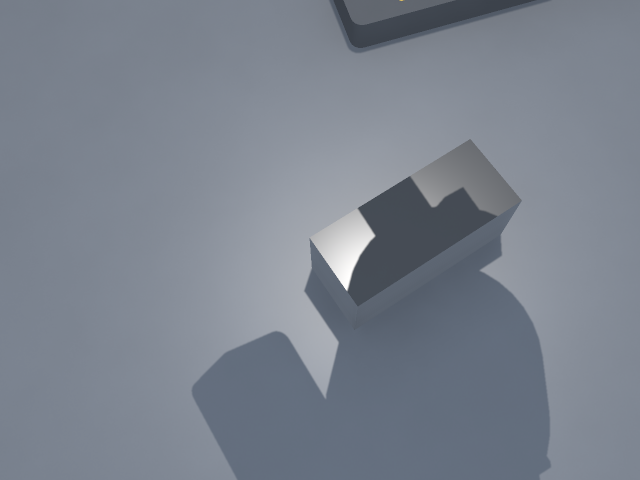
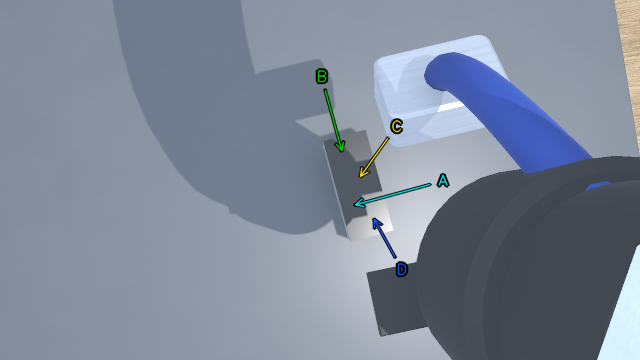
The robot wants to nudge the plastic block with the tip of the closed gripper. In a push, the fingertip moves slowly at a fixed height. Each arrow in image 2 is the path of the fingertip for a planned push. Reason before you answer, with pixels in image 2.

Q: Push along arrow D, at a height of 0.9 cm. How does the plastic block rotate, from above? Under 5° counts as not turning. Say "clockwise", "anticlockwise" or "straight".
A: Center of mass: [356, 186]
Path: [395, 257] to [374, 219]
The line of the push goes through the center of mass.
That leaves almost no lever to turn it.
Answer: straight
